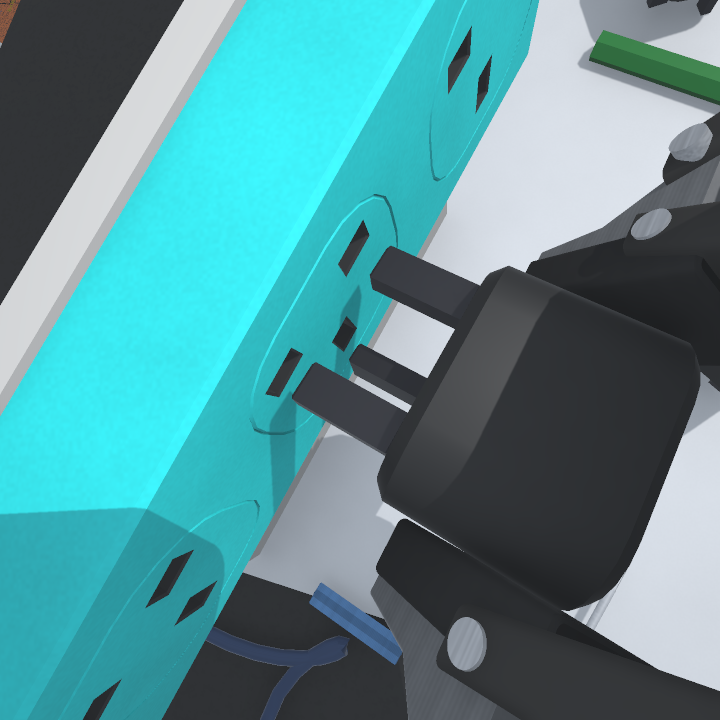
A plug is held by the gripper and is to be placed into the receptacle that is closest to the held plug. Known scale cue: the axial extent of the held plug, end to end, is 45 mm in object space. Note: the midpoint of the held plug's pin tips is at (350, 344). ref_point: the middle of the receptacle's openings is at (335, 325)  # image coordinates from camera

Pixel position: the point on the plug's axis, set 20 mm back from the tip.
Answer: (454, 399)
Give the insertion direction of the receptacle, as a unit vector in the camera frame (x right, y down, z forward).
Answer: [-0.85, -0.46, 0.25]
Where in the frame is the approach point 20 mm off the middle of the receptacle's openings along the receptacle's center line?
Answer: (437, 378)
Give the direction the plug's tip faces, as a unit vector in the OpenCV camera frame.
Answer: [-0.85, -0.46, 0.25]
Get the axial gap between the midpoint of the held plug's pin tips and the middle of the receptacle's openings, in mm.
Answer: 3.9
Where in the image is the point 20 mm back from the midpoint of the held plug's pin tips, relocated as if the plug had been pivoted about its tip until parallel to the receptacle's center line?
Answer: (454, 399)
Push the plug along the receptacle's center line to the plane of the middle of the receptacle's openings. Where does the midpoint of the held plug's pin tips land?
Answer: (331, 334)
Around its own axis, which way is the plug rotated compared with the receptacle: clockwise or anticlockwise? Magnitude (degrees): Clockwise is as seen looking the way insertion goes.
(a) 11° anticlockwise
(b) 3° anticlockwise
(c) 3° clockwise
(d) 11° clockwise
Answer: d
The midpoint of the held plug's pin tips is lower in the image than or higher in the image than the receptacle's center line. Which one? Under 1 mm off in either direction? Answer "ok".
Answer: lower
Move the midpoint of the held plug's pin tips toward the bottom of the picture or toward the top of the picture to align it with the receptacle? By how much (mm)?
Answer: 1.7 mm up
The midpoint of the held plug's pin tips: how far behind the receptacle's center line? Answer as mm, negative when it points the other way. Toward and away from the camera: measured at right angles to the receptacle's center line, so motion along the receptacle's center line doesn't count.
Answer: 0.5
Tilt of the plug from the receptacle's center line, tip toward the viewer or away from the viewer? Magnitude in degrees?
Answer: 0°
